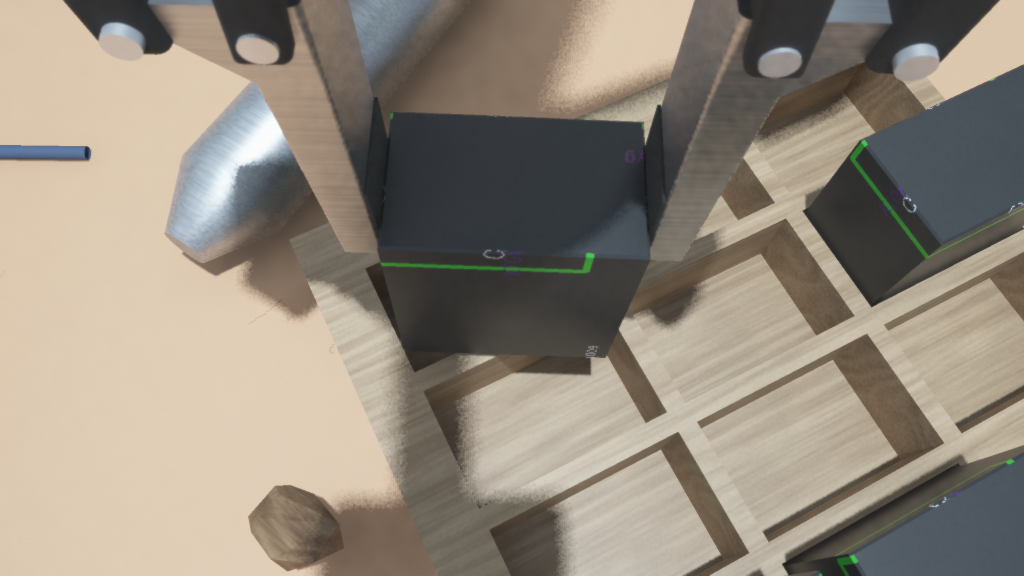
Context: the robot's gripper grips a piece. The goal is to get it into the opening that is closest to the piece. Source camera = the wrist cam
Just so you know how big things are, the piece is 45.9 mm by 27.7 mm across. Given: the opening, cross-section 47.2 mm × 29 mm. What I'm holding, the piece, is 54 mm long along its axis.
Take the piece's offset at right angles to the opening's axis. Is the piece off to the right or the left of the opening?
It's off to the right.

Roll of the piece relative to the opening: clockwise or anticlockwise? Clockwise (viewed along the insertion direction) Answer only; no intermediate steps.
clockwise

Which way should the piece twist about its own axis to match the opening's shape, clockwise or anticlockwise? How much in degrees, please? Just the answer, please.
anticlockwise, 28.2°

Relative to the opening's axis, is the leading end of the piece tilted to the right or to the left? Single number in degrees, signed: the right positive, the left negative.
-1.1

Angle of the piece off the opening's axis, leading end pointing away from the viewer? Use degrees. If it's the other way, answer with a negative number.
-0.6

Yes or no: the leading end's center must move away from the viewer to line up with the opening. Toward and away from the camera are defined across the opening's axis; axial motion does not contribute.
yes

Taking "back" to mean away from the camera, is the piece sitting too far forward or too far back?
too far forward
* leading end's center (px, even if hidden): (506, 299)
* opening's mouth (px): (479, 278)
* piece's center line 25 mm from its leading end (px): (510, 253)
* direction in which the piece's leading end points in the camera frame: [-0.04, 0.39, 0.92]
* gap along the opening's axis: 1.8 mm
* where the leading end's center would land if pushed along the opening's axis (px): (506, 301)
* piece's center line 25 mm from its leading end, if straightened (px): (508, 254)
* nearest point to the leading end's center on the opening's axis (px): (479, 275)
